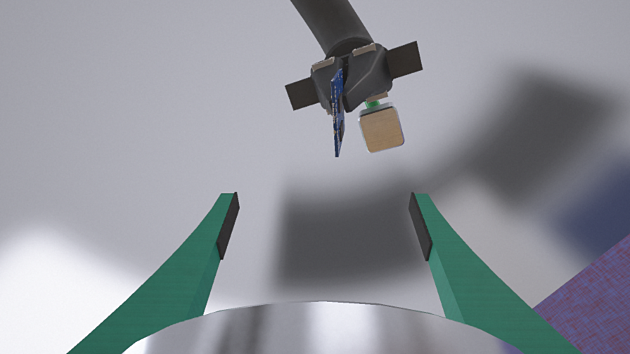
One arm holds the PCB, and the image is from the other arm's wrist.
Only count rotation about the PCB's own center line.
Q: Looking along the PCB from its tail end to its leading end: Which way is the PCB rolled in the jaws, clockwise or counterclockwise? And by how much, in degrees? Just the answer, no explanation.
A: counterclockwise, 14°

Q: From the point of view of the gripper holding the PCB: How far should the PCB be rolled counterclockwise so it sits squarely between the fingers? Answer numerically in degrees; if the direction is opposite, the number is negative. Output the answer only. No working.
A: -14
